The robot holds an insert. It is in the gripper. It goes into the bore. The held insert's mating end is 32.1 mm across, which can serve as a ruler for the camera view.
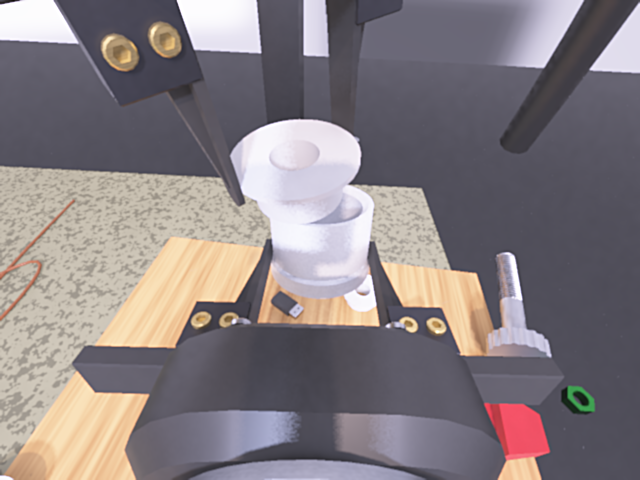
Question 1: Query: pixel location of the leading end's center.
(299, 192)

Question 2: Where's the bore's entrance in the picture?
(321, 201)

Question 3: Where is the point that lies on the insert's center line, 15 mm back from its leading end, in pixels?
(294, 158)

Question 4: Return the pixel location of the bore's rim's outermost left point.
(279, 201)

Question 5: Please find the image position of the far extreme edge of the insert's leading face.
(299, 165)

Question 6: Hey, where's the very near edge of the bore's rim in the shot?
(322, 221)

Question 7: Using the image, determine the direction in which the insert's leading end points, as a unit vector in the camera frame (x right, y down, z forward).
[0.06, 0.62, 0.78]

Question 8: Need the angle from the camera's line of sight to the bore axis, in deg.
65°

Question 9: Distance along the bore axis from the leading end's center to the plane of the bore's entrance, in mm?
6.6 mm

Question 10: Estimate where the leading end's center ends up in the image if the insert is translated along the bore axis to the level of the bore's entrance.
(300, 208)

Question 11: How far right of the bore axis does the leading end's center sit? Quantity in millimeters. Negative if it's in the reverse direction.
-8.3

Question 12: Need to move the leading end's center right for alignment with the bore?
yes

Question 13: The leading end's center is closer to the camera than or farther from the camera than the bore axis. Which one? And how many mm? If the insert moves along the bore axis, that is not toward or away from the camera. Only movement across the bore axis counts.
closer, 6.1 mm

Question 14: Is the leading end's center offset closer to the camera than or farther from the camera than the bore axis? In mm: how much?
closer, 6.1 mm

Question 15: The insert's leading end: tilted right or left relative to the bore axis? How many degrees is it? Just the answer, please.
right, 5°

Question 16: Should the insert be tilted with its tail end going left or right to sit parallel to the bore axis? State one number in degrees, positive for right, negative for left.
+5

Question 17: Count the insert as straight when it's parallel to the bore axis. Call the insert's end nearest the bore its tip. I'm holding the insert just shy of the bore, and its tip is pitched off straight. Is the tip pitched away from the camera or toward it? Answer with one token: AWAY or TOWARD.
AWAY

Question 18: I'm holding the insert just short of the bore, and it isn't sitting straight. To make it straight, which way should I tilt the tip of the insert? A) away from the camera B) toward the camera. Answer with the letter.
B
